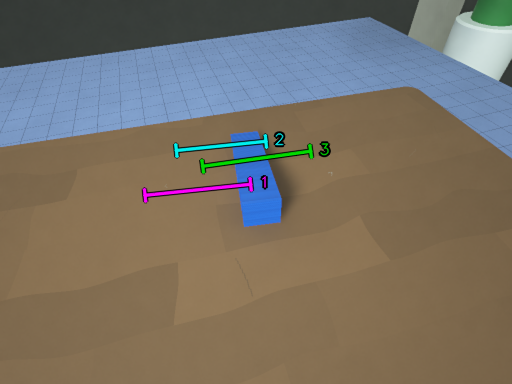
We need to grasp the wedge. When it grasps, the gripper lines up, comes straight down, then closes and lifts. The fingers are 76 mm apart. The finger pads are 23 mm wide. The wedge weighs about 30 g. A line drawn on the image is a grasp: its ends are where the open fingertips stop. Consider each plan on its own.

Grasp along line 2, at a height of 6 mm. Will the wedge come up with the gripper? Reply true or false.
false

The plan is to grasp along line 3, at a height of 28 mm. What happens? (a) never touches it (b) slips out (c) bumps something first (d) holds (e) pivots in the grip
a

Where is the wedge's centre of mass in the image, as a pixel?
(254, 177)
